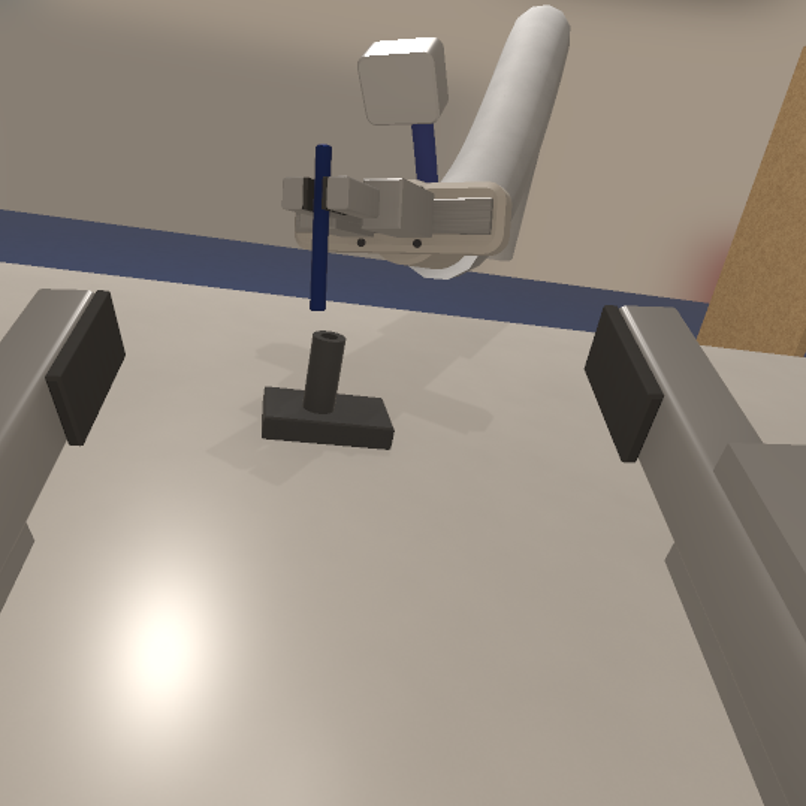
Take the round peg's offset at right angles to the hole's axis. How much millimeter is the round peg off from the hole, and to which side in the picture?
7.1 mm to the left
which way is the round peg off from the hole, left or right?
left
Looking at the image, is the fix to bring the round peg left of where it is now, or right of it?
The fix is to bring it right.
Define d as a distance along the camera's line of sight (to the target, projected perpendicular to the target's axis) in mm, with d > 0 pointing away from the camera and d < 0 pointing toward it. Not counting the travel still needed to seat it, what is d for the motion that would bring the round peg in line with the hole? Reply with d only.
-5.7
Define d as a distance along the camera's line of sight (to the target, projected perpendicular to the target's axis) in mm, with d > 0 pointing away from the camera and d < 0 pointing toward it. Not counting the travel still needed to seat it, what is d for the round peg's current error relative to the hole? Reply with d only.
5.7
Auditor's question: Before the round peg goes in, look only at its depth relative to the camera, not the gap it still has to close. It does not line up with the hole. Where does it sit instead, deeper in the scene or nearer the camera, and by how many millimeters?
Deeper in the scene, 5.7 mm
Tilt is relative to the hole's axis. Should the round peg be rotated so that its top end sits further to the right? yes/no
yes
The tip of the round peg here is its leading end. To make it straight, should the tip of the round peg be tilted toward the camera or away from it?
The tip should be tilted 14° away from the camera.
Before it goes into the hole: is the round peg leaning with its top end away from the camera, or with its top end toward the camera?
away
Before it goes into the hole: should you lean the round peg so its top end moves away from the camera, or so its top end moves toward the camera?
toward
